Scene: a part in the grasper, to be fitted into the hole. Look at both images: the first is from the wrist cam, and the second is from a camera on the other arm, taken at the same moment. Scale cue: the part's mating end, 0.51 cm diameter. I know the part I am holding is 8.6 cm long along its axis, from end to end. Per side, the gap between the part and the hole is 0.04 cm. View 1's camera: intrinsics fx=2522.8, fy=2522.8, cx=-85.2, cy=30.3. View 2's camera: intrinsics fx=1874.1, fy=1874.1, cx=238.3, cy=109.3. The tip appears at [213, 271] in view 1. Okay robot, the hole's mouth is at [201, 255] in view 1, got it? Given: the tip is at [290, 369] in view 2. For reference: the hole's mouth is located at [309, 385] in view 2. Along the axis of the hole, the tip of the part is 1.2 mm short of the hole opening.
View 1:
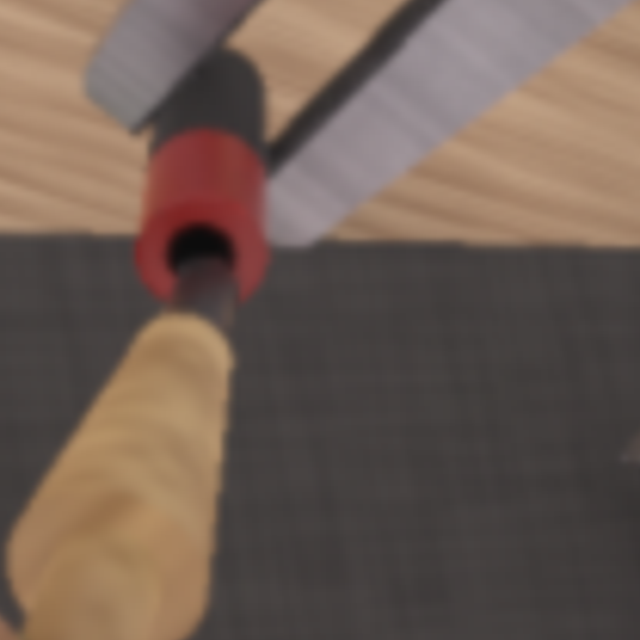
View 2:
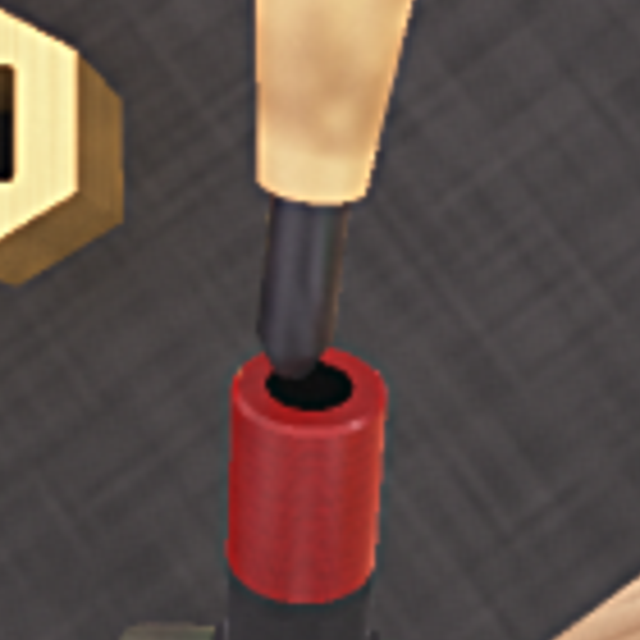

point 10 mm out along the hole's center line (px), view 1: [197, 310]
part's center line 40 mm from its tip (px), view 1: [107, 572]
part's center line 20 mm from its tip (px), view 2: [324, 77]
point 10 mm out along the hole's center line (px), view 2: [316, 254]
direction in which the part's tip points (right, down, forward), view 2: [-0.09, 0.95, 0.31]
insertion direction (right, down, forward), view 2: [-0.03, 0.89, 0.45]
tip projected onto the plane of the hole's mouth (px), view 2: [290, 384]
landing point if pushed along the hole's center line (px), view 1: [213, 265]
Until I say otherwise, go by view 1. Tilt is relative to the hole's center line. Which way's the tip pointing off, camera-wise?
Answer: Toward the camera.
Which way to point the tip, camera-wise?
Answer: Away from the camera.
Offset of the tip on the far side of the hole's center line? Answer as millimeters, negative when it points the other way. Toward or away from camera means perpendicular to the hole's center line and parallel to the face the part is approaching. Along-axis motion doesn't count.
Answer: +0.7
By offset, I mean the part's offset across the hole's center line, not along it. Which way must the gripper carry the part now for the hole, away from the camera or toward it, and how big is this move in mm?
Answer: Toward the camera, 0.7 mm.
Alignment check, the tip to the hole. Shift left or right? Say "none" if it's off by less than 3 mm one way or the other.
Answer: none
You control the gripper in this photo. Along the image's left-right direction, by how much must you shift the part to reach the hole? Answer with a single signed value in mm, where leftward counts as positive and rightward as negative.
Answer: +1.0 mm
